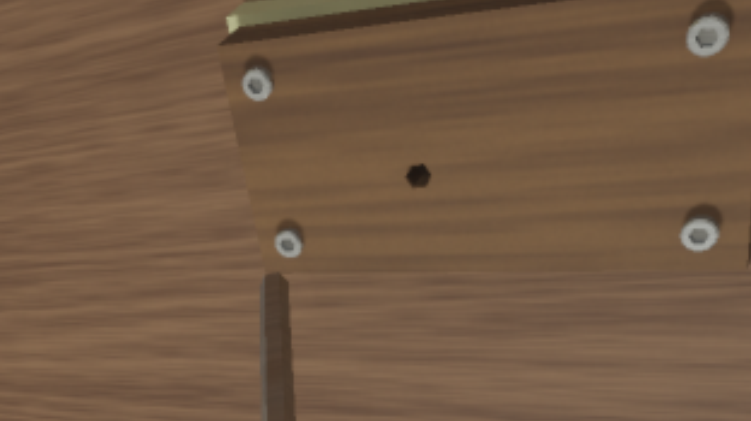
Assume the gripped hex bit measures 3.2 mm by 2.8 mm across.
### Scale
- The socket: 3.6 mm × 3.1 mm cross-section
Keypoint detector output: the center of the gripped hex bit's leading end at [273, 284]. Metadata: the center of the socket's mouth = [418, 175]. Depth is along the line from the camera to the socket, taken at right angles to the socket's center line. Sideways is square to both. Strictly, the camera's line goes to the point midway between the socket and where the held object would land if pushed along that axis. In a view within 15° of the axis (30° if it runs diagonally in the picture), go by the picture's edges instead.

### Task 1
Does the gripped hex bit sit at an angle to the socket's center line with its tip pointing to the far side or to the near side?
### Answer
Far side

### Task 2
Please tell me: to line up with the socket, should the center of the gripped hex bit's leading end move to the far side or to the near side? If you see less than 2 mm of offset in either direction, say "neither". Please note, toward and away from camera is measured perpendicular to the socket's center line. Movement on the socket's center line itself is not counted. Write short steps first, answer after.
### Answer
Tip at [273, 284], socket at [418, 175]
Gap along the axis ≈ 44.7 mm
Pushed straight in, it lands at [409, 113]
Its miss has a component of 43.8 px to the near side
Scale that way ≈ 7.01 px/mm
Offset = 43.8 / 7.01 = 6.2 mm
Answer: Far side

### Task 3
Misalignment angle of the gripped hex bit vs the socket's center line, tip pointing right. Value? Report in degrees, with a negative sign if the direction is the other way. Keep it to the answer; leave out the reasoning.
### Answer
-17

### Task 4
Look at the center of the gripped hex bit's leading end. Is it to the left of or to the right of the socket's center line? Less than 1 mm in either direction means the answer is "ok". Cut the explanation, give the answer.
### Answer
Left

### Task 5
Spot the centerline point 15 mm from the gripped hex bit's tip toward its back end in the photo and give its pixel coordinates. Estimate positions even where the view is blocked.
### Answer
[275, 348]

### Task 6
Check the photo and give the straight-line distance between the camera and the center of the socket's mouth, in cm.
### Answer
17.4 cm

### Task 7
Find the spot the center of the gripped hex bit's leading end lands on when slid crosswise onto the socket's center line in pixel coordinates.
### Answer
[288, 351]
